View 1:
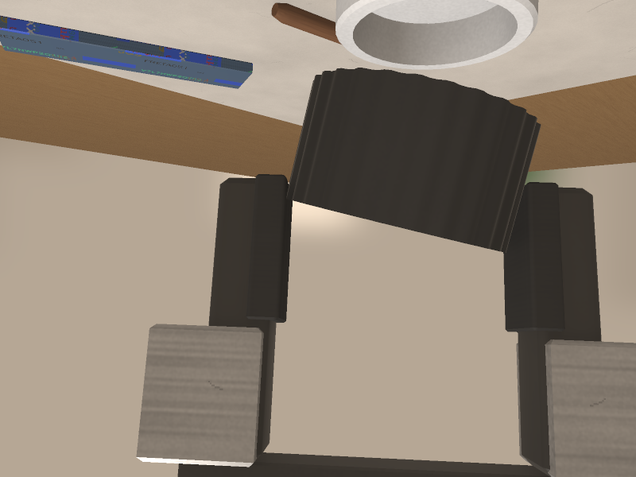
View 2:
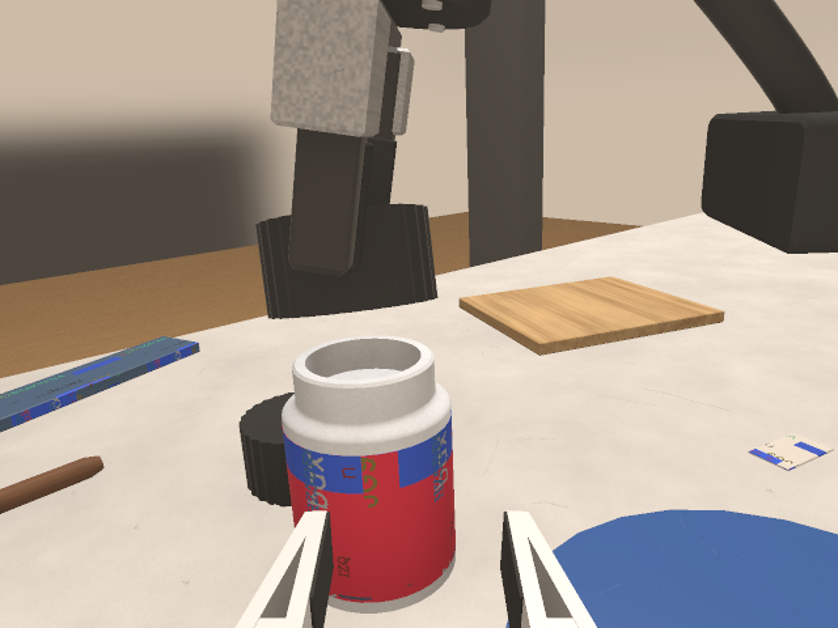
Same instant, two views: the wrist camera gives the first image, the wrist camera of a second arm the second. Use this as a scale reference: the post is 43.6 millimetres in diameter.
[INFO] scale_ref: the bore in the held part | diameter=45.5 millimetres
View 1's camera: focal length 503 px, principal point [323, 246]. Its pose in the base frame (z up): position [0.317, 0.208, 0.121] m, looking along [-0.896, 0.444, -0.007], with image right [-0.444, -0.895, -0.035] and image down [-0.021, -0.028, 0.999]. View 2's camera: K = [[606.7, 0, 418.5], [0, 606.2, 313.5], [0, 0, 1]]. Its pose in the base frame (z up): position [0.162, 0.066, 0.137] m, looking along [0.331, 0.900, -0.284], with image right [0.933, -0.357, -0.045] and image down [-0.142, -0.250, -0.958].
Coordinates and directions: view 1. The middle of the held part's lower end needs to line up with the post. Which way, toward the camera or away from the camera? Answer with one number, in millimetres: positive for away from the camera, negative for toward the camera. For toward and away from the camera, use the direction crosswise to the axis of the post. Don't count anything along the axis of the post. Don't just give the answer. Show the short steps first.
View 1: leading end at [422, 108], post at [432, 36]
View 2: leading end at [354, 307], post at [363, 357]
Let g be the gap along the axis, d the offset away from view 1's camera, and s the offset to the right in view 1
s ≈ -1.7 mm
In view 1 it looks 15.1 mm out along the axis: 0.92 g + 0.39 d = 15.1
In view 2 it looks -1.6 mm across the axis (right is positive): -1.0 d - 0.02 s = -1.6
Solving: g = 15.7 mm, d = 1.6 mm
=> -1.6

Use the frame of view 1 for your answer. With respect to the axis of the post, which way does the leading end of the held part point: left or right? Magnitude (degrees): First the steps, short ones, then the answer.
Leading end at [422, 108]
20 mm back along its center line: [400, 194]
If it were straight, that would be at [419, 195]
The difference has a component of 19.1 px left
At about 4.42 px/mm, that's 19.1 / 4.42 = 4.3 mm
Its tail end leans asin(4.3 / 20) = 12° that way, so its leading end points right
=> Right, 12°

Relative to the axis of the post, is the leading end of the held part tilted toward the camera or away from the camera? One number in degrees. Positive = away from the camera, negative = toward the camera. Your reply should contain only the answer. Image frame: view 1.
-3

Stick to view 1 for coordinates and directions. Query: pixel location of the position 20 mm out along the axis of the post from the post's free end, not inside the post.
[429, 125]

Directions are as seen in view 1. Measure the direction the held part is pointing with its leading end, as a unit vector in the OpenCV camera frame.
[0.24, -0.97, -0.08]

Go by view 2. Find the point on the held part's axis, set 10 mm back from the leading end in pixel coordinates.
[350, 274]

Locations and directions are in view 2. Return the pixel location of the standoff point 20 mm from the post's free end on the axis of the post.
[358, 294]

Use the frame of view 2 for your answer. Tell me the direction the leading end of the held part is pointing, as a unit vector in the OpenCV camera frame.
[0.11, 0.99, 0.07]

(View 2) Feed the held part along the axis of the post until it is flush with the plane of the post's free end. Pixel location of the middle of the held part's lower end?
[357, 355]

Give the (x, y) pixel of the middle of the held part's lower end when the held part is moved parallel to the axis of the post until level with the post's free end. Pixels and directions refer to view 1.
[424, 39]
